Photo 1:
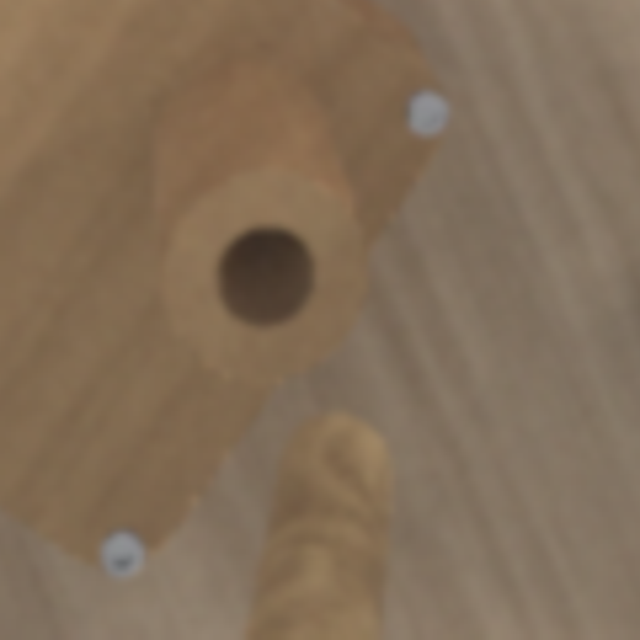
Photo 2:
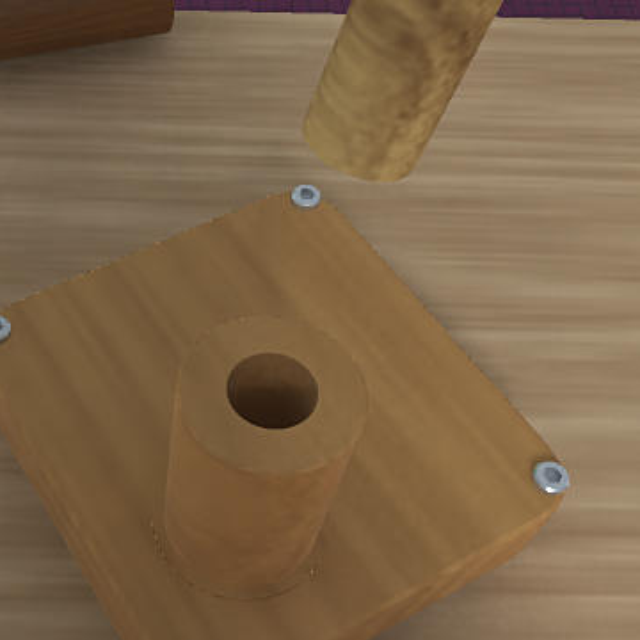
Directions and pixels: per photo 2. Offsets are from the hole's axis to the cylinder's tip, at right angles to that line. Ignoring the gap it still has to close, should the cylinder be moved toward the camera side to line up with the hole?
No
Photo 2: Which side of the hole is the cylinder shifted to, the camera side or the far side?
The camera side, 3.0 mm.
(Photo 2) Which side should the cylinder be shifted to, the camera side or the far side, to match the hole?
The far side, 3.0 mm.
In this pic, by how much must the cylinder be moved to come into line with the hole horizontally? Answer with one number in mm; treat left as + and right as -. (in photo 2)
+2.3 mm
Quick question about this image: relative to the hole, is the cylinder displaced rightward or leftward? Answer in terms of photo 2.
It's displaced rightward.
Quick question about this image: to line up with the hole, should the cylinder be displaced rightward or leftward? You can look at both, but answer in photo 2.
It should be displaced leftward.
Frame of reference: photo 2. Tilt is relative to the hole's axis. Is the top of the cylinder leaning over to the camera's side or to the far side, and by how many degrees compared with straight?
To the far side, 10 degrees.
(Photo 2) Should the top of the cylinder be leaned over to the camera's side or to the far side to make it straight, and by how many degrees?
To the camera's side, 10 degrees.
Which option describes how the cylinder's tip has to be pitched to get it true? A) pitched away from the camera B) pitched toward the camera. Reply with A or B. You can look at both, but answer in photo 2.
A
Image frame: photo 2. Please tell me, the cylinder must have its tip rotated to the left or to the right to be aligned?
To the right.
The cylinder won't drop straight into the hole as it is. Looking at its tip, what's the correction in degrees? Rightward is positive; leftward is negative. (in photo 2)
+9°
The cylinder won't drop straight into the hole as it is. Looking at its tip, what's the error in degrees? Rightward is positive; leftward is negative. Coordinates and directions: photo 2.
-9°
